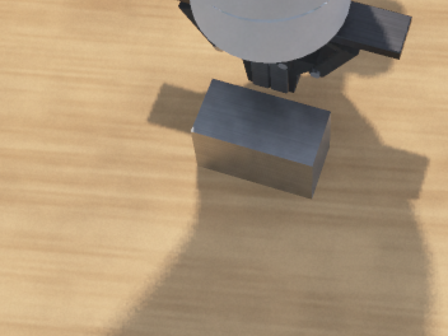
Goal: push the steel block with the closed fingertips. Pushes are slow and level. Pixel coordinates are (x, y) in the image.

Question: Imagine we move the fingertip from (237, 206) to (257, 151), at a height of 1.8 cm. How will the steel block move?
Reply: It slides along with almost no turn.

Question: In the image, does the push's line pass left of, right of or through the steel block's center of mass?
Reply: Through it

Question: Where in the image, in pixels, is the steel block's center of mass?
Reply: (262, 139)

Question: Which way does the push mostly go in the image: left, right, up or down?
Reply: up
